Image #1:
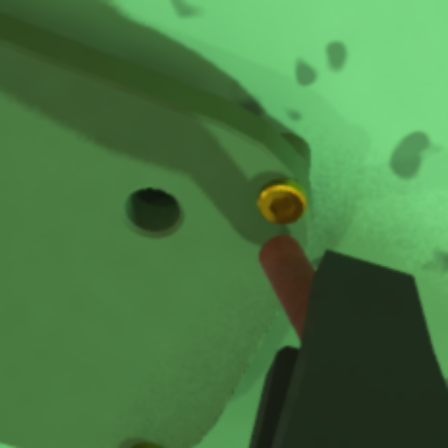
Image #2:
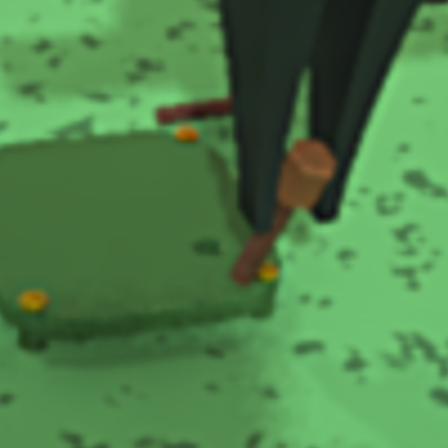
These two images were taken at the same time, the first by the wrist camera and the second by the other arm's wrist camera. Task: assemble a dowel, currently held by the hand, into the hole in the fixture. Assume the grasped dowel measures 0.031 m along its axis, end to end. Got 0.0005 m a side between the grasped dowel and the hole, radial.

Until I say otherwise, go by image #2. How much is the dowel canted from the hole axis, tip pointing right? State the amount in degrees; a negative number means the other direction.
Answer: -19.0
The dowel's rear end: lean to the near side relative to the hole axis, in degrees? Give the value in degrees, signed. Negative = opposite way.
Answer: 10.3
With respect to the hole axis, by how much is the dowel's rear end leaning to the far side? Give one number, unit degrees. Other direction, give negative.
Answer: -10.3
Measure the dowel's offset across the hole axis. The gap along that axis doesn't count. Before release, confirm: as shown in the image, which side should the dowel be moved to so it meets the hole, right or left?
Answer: Left
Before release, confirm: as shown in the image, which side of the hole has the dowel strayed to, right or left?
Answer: Right
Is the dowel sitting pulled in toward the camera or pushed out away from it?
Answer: Pulled in toward the camera, 12 mm.
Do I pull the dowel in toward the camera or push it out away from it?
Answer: Push it out away from the camera, 12 mm.
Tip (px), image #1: (279, 254)
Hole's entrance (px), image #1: (151, 212)
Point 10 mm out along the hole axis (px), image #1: (133, 280)
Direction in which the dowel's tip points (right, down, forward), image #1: [-0.35, -0.43, 0.83]
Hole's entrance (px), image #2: (208, 245)
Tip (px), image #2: (241, 276)
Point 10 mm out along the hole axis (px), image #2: (212, 199)
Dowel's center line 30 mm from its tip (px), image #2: (311, 159)
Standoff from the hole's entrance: 2 mm
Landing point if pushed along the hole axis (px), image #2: (240, 285)
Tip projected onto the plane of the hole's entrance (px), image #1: (280, 242)
